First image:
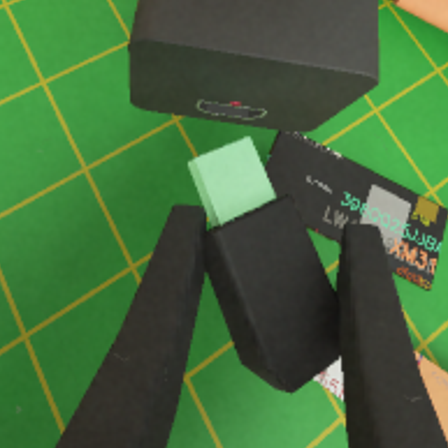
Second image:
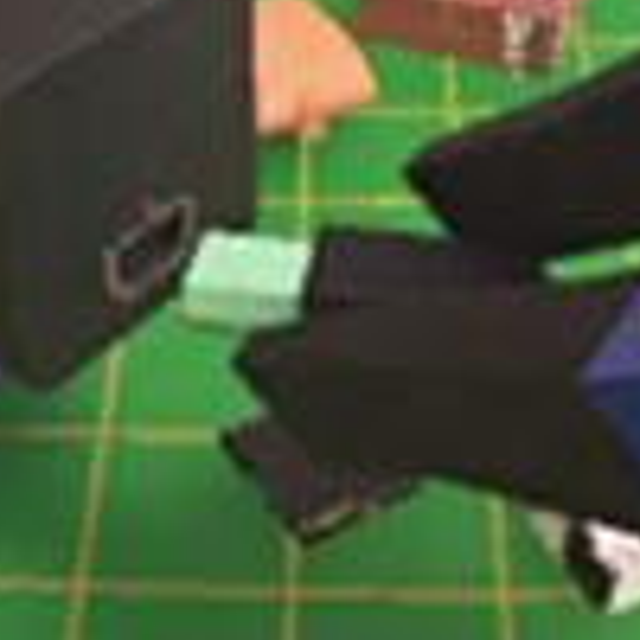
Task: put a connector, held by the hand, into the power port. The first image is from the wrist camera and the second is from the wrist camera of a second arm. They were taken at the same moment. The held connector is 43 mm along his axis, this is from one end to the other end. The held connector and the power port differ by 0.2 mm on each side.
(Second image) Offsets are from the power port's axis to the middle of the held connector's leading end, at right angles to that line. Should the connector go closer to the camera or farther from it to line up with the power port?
Farther
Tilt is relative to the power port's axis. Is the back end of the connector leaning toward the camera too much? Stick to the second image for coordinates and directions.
No
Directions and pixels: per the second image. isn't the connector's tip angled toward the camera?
yes
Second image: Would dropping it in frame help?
No
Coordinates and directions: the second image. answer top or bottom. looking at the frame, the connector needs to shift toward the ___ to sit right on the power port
top
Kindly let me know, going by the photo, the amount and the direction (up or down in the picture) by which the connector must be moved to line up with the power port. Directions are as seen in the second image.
Up, 1.1 mm
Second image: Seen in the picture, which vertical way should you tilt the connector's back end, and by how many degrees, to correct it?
Down, 22°
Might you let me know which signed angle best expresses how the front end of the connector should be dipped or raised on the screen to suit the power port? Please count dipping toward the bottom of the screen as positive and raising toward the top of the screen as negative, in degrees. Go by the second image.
-22°
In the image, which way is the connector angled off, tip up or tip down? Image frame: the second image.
Tip down
